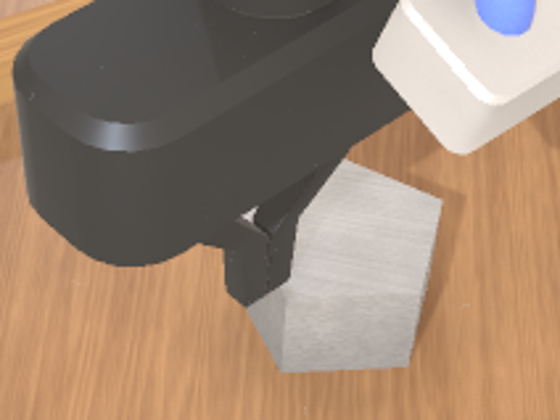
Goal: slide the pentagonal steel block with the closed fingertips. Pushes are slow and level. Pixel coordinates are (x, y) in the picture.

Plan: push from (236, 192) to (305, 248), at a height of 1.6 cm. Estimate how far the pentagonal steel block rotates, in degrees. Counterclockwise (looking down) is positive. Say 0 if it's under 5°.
0
